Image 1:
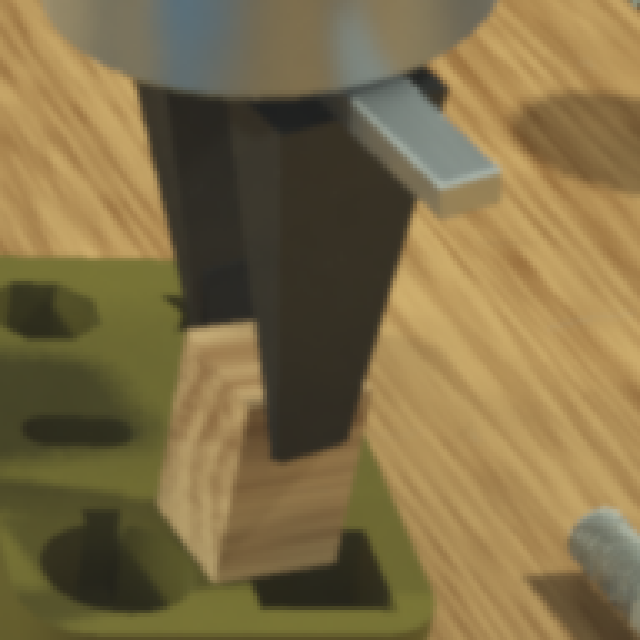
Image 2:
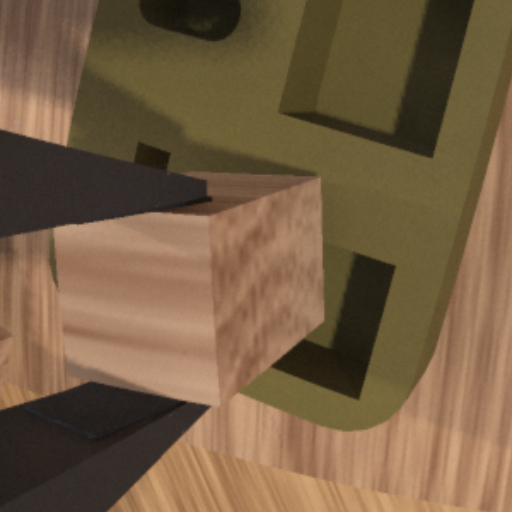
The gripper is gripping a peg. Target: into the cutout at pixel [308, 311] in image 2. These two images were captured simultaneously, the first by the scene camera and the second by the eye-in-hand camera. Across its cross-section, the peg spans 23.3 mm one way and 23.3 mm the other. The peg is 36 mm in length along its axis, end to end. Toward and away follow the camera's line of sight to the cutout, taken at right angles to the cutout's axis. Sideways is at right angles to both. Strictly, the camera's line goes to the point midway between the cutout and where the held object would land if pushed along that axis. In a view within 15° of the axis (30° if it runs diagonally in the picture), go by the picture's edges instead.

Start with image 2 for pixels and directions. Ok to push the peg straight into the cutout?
Not yet. Roll the peg 15 degrees clockwise, as seen from its back end. Shift the peg 13.5 mm toward the bottom of the picture and 2.0 mm nearer to the camera. Then guide it straight in.
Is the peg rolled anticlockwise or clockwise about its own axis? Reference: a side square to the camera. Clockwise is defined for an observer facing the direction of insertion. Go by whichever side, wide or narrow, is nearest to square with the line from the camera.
Clockwise
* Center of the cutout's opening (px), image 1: (313, 569)
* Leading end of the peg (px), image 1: (244, 533)
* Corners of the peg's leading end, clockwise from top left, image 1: (156, 503), (274, 484), (334, 562), (213, 583)
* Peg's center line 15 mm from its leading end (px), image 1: (258, 462)
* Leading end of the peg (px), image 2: (255, 245)
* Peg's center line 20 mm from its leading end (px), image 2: (195, 274)
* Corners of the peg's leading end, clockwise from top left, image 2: (191, 171), (320, 176), (324, 320), (197, 306)
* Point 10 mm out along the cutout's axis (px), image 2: (284, 326)
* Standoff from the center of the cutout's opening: 1.8 mm
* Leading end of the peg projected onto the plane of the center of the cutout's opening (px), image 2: (260, 243)
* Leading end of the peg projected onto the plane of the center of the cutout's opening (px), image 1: (243, 541)
